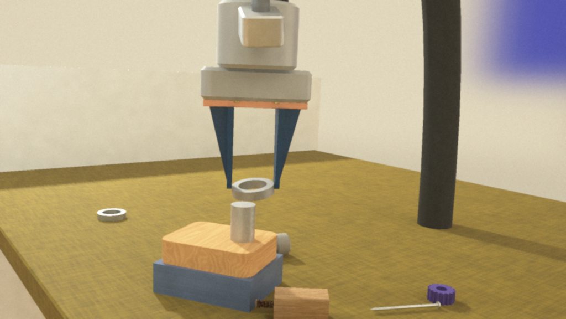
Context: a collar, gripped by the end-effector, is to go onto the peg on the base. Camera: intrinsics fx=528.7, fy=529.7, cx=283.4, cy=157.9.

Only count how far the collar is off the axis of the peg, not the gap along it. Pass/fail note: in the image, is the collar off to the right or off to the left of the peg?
Off to the right
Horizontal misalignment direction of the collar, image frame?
right
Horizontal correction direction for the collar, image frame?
left
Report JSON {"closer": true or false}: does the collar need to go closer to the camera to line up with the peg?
{"closer": false}
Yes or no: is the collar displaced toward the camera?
Yes
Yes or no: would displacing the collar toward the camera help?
No
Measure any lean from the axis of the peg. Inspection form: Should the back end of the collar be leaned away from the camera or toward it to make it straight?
The back end should be leaned 8° away from the camera.
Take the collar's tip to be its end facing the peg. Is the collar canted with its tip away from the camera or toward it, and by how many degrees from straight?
Tip away from the camera, 8°
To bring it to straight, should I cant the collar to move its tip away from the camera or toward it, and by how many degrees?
Tip toward the camera, 8°
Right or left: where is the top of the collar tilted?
left
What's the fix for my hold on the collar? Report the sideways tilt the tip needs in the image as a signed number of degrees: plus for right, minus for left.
-6°
